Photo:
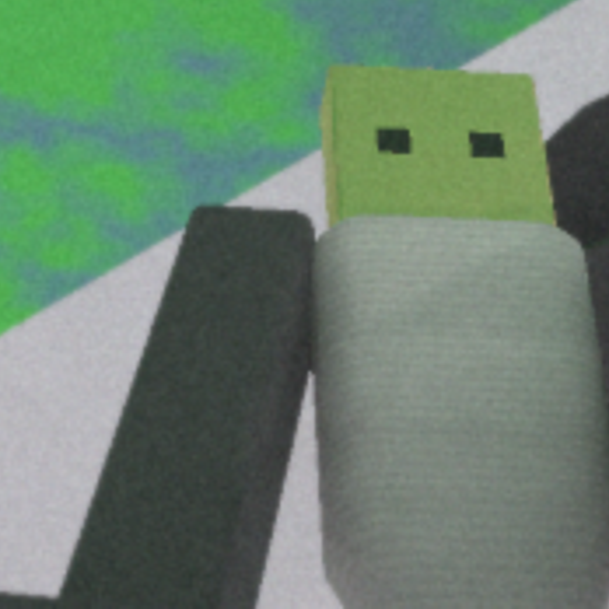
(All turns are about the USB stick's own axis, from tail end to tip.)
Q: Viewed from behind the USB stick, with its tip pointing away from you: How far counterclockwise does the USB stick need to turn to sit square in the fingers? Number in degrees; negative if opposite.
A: 10
